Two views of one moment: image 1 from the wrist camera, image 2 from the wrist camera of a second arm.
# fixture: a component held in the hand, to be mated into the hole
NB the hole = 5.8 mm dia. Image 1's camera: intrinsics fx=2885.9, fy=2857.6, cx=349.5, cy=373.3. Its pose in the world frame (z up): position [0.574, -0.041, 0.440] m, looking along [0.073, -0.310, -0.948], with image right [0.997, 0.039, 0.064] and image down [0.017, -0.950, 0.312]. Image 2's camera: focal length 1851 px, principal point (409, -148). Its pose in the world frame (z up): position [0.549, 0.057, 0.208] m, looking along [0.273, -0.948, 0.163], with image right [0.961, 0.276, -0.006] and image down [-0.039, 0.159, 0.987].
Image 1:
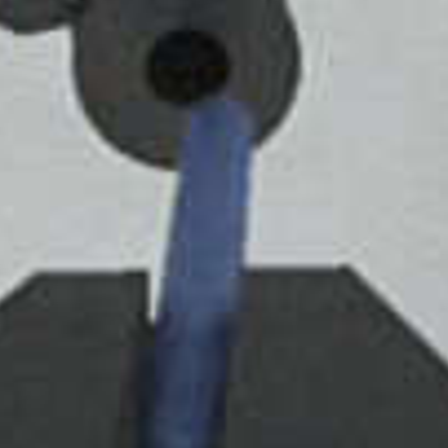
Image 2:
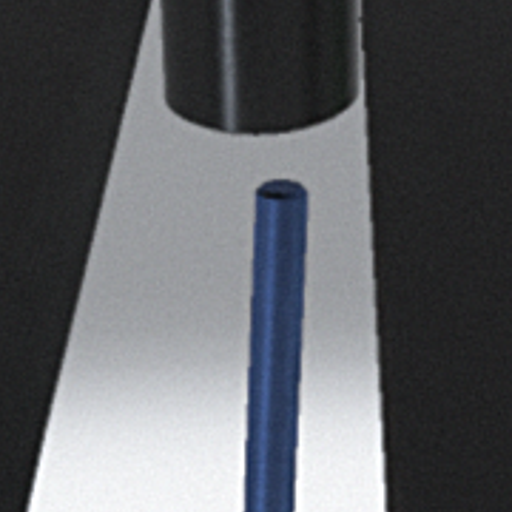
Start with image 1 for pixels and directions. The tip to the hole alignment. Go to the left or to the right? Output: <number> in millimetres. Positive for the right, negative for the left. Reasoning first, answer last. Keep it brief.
Tip at (219, 127), hole at (187, 68)
Gap along the axis ≈ 8.6 mm
Pushed straight in, it lands at (211, 82)
Its miss has a component of 21.5 px to the right
Scale that way ≈ 15.01 px/mm
Offset = 21.5 / 15.01 = 1.4 mm
Answer: -1.4
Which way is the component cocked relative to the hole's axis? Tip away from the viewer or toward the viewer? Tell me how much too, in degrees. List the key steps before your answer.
If it were straight, the component would be seen about 21° from end-on
It's seen about 13° from end-on
Its rear end leans 21 - 13 = 8° toward the viewer, so its tip points away from the viewer
Answer: 8° away
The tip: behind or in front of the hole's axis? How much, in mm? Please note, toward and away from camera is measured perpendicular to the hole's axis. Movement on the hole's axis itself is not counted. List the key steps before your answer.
Image 1: tip at (219, 127), hole at (187, 68)
Image 2: tip at (282, 185), hole at (262, 95)
Let g be the gap along the axis, d the offset away from image 1's camera, and s the offset to the right in image 1
s ≈ 1.4 mm
In image 1 it looks 4.1 mm out along the axis: 0.33 g + 0.94 d - 0.01 s = 4.1
In image 2 it looks 7.3 mm out along the axis: 0.91 g - 0.41 d = 7.3
Solving: g = 8.6 mm, d = 1.3 mm
Answer: 1.3 mm behind
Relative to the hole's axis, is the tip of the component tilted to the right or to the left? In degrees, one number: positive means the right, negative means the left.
4
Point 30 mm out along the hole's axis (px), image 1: (214, 238)
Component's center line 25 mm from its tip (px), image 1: (208, 227)
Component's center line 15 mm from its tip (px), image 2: (275, 361)
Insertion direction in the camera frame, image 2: [0.00, -0.96, -0.29]
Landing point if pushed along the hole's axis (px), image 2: (280, 88)
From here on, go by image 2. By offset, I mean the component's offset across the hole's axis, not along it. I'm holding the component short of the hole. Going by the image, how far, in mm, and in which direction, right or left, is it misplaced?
1.4 mm, right
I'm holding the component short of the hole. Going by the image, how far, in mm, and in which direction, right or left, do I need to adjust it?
1.4 mm, left
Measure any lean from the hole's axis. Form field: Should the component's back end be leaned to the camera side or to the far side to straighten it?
The back end should be leaned 8° to the far side.
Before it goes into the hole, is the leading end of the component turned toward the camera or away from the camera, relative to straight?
away
